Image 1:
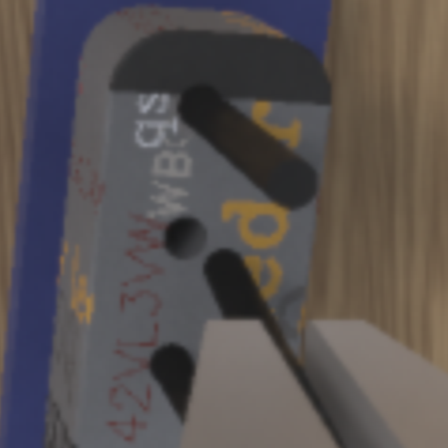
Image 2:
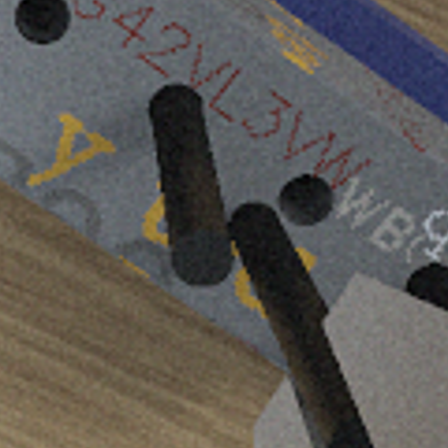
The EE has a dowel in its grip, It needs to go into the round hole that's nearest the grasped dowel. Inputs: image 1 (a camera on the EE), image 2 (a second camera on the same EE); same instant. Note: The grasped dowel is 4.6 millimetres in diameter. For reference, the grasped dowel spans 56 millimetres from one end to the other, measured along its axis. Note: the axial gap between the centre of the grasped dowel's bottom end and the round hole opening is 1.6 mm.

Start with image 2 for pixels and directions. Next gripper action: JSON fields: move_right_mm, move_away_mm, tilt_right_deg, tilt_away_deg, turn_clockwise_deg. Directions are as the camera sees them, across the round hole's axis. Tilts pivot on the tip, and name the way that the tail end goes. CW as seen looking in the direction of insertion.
{"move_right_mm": 5.1, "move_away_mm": -0.4, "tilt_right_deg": -4, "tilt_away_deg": 4, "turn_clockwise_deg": 0}
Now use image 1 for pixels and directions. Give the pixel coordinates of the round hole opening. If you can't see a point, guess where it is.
(185, 238)
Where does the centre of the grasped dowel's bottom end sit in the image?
(224, 268)
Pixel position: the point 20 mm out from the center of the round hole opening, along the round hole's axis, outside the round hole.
(227, 289)
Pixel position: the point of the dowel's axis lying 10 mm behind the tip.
(237, 295)
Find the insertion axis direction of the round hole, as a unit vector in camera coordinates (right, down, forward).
[-0.09, -0.25, 0.96]
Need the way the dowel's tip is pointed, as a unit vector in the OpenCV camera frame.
[0.00, -0.26, 0.97]
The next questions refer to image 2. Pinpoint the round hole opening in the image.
(306, 200)
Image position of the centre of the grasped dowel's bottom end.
(253, 225)
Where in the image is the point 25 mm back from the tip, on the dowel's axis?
(294, 308)
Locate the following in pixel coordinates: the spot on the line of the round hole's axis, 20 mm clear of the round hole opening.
(332, 281)
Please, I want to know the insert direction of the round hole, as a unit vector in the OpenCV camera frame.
[0.04, -0.34, 0.94]
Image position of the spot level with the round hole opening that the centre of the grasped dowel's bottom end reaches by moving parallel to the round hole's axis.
(252, 219)
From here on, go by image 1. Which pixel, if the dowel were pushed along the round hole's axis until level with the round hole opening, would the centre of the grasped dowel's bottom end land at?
(220, 264)
